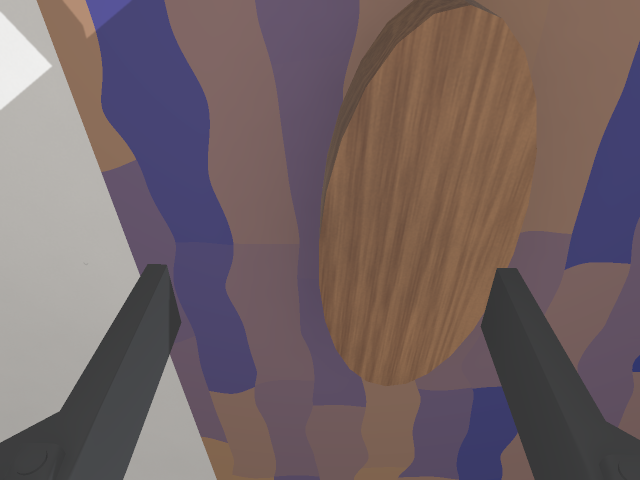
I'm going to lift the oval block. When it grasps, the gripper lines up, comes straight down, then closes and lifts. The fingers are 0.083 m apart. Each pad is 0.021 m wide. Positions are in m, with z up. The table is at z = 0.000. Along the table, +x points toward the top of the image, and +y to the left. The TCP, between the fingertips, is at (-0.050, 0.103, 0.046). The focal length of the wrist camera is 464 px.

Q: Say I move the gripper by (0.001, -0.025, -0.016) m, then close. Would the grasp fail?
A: Yes

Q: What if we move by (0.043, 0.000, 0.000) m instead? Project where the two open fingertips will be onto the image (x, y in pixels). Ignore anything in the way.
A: (135, 142) and (530, 144)

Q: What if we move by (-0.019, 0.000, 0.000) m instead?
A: (186, 343) and (474, 347)

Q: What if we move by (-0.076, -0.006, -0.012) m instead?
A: (235, 421) and (453, 425)

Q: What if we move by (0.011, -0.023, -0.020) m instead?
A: (266, 220) and (559, 222)

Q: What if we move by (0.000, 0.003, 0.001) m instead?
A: (162, 296) and (476, 300)

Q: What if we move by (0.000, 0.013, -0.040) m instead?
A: (170, 213) and (416, 215)
